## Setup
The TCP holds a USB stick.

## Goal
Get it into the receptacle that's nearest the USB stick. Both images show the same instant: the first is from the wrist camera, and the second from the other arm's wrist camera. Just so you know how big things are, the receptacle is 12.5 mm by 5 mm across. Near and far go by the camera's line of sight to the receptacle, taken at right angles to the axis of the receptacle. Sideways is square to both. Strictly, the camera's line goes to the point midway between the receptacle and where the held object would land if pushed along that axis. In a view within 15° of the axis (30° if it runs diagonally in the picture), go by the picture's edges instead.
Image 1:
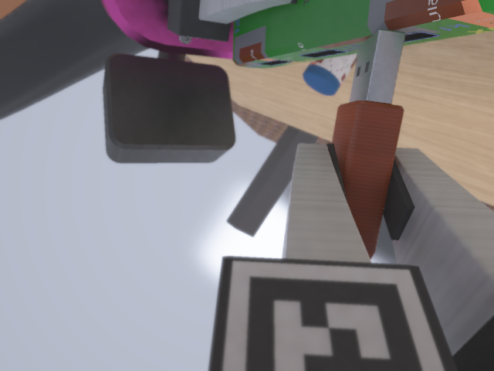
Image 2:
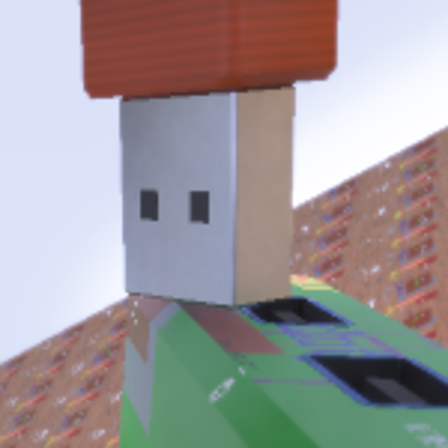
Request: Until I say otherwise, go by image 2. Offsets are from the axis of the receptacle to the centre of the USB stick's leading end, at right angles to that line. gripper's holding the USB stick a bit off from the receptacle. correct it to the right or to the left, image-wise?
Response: to the right
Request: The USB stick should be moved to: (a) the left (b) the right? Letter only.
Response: b
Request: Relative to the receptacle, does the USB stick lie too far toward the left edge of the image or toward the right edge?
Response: It lies too far toward the left edge.
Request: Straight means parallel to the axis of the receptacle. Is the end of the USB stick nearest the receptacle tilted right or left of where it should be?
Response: right
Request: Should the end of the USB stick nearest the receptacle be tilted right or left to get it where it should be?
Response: left
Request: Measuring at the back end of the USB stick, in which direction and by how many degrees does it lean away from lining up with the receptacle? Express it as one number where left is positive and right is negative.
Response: +6°
